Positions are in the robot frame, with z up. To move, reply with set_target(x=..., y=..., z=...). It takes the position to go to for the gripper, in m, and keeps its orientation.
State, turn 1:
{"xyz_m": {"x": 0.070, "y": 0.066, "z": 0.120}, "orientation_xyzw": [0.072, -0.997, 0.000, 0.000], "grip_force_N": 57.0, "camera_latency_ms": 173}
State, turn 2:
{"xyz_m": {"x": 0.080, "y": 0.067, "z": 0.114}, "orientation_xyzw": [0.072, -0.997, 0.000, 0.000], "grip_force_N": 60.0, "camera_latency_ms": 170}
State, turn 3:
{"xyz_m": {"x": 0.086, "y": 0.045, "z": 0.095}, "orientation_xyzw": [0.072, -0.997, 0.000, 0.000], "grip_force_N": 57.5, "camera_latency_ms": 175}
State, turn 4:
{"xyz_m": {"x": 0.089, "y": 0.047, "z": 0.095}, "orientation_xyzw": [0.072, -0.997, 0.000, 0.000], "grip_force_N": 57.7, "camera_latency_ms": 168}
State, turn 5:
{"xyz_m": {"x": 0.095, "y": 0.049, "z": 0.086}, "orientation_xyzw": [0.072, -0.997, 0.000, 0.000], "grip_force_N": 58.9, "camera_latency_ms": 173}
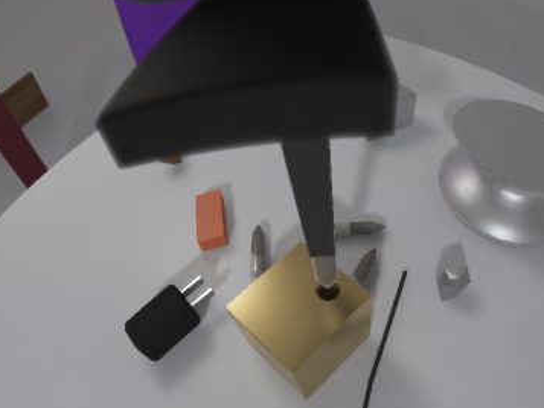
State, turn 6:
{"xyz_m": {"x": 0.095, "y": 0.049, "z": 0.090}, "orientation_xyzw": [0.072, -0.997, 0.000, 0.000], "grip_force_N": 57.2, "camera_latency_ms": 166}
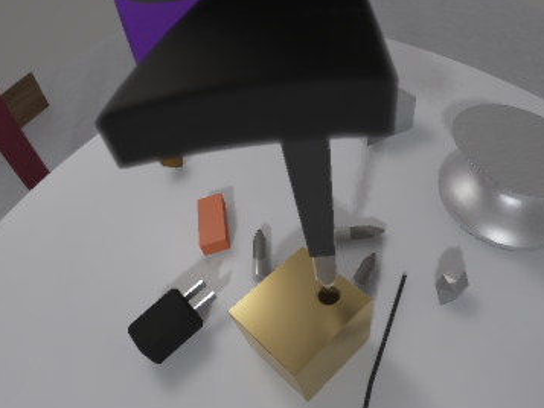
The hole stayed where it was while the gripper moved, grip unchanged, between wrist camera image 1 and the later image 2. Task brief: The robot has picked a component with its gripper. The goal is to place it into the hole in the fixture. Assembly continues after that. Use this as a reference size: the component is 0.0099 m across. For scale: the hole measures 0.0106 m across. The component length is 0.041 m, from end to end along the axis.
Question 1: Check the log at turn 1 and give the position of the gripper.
{"x": 0.070, "y": 0.066, "z": 0.120}

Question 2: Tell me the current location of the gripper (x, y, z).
{"x": 0.095, "y": 0.049, "z": 0.090}

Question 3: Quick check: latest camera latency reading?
166 ms
